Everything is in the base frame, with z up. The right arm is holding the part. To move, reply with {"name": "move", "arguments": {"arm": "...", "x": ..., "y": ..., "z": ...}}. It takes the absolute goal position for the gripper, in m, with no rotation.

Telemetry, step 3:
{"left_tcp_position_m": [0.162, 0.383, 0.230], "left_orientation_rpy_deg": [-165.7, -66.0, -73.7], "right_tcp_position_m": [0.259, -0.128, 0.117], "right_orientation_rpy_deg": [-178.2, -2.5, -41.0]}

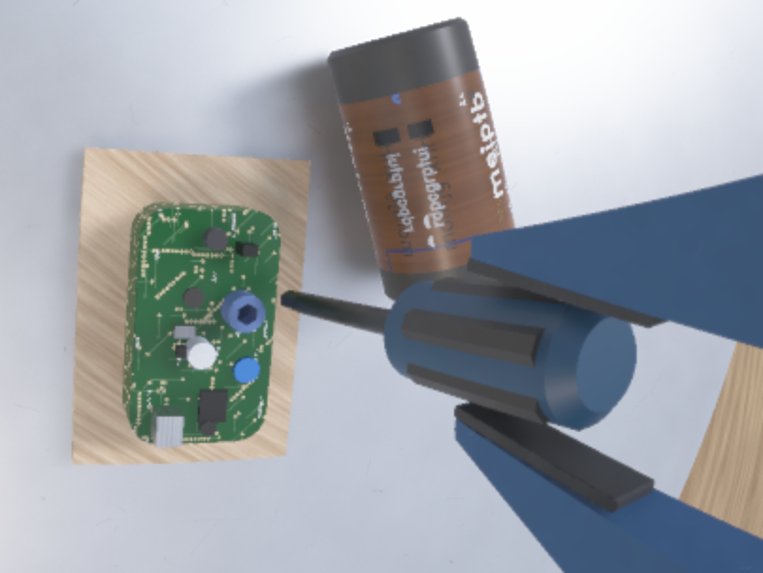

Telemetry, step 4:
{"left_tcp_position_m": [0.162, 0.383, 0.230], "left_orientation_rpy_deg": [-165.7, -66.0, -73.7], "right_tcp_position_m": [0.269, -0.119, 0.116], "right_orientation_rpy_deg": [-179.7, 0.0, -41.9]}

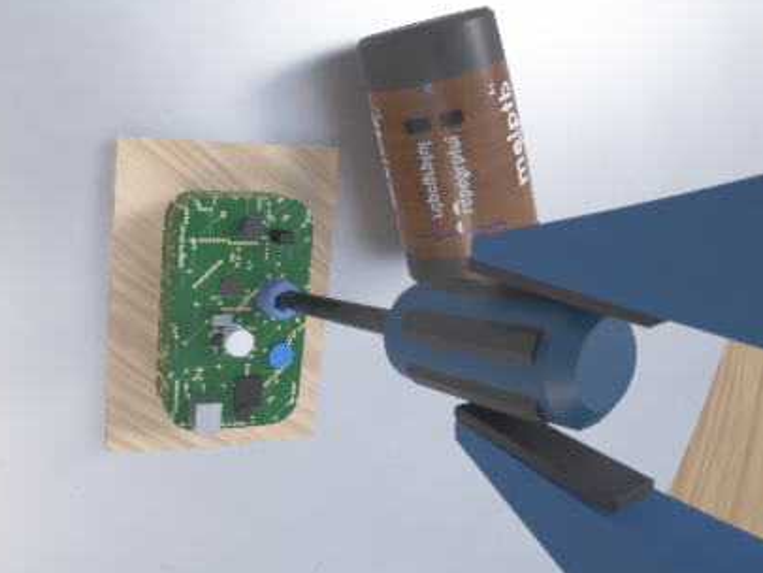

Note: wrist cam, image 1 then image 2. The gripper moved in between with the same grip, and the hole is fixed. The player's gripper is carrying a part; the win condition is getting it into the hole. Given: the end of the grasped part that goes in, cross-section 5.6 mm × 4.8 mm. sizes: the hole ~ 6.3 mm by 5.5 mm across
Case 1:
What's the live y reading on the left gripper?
0.383

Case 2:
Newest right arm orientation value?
[-179.7, 0.0, -41.9]
